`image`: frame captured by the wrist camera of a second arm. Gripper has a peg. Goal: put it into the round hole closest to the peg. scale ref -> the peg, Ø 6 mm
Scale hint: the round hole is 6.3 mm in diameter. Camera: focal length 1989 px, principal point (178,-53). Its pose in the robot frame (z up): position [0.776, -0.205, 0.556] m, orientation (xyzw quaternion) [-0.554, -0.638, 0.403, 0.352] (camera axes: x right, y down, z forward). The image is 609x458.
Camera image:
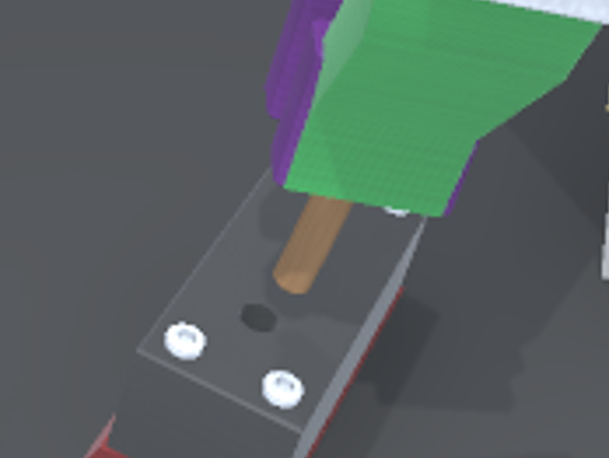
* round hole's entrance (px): (258,317)
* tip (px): (291,280)
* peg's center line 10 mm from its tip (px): (315,233)
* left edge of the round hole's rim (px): (239,310)
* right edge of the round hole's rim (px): (278,325)
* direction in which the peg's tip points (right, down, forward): [-0.32, 0.79, 0.53]
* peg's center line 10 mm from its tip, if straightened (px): (309,230)
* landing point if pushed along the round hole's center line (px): (277,321)
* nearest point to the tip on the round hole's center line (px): (273,276)
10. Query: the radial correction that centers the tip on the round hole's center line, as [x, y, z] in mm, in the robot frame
[0.4, -2.8, 0.7]
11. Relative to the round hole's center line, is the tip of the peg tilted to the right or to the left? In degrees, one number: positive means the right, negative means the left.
-5
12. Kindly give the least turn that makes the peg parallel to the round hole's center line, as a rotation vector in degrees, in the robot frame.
[5, -2, 0]
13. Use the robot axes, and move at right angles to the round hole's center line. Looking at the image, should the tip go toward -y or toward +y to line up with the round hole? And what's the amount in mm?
-y, 2.8 mm
